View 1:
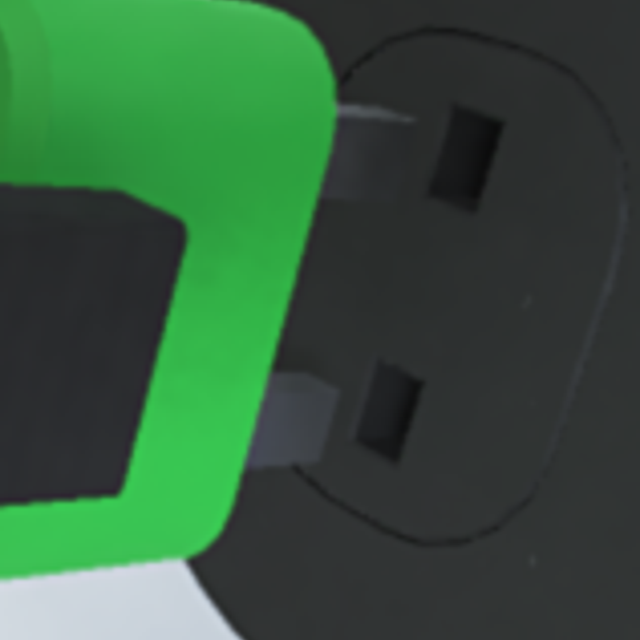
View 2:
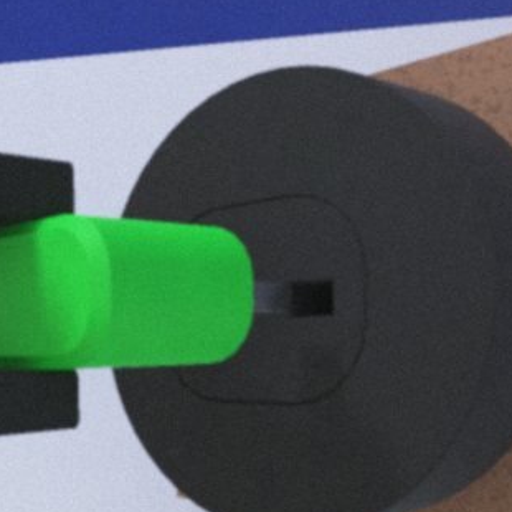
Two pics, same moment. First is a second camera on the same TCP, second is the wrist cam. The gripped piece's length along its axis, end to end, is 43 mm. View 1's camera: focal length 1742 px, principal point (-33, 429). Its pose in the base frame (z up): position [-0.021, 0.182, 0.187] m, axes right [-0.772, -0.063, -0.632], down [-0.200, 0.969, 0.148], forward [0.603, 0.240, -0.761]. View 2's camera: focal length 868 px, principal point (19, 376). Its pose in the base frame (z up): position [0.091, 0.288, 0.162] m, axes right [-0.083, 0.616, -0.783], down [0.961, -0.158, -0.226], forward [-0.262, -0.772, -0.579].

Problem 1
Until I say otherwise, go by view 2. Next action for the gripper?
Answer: It's lined up and straight, so guide it straight in.

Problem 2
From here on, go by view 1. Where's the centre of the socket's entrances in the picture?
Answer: (422, 289)

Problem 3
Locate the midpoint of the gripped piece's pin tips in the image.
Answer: (353, 289)

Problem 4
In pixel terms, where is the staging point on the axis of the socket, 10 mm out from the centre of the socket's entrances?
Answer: (339, 288)

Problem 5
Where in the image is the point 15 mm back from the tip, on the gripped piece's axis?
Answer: (216, 289)

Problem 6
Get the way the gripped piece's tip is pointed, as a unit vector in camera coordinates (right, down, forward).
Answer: [0.81, -0.05, 0.59]

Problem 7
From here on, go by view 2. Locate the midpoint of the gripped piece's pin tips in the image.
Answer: (217, 302)

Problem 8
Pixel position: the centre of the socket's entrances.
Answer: (252, 303)

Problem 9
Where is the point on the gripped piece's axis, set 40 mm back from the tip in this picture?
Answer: (13, 298)

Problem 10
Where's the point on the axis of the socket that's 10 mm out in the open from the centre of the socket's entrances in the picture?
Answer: (211, 302)

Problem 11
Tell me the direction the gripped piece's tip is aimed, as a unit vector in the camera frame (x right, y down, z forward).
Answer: [0.81, -0.04, 0.59]

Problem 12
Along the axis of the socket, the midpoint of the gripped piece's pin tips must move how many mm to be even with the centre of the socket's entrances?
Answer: 8.5 mm

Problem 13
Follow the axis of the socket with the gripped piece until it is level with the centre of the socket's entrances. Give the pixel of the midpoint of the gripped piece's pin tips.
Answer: (252, 302)

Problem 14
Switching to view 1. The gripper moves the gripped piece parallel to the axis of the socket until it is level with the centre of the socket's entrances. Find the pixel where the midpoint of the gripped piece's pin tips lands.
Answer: (423, 289)
